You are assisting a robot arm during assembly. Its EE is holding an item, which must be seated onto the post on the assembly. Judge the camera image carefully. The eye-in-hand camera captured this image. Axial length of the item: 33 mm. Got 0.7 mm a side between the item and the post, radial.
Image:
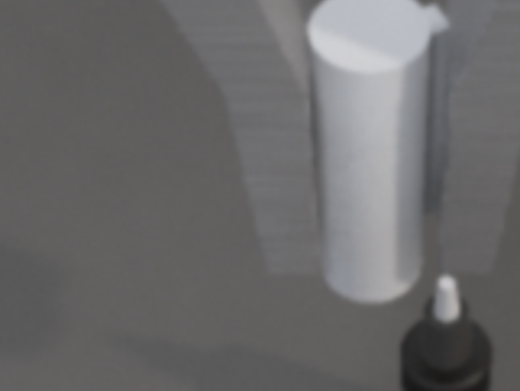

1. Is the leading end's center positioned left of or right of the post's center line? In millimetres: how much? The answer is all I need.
left, 9 mm
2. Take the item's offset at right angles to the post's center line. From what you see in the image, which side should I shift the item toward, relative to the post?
The right
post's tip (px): x=446, y=283
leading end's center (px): x=371, y=265
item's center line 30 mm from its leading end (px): x=369, y=53
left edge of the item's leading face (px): x=322, y=265
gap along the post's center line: 3 mm
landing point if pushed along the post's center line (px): x=372, y=283
